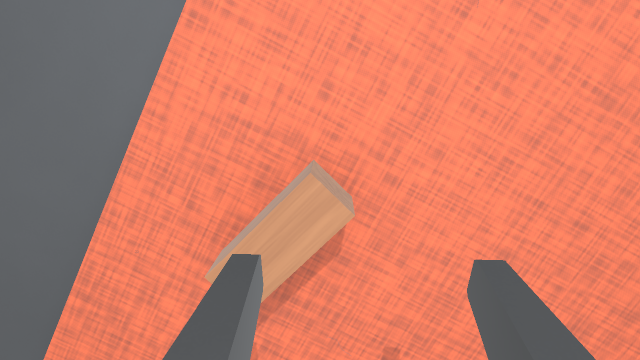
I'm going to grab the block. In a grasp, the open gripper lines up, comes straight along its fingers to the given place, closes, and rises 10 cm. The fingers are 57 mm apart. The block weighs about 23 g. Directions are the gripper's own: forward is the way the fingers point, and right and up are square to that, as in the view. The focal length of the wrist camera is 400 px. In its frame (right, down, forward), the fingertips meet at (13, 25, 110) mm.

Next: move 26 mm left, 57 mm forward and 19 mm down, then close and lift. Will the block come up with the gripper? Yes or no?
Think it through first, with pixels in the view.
Open fingertips: (224, 211) and (358, 214)
Their height above the table: 12 mm
Way in: clear.
The fingers overlap it by 16 mm from their tips.
Width at the pads: 34 mm
Once gripped, the pads press on it head-on.
Weight: about 23 g
Center of mass: (281, 235)
The pads can hold that.
Answer: Yes
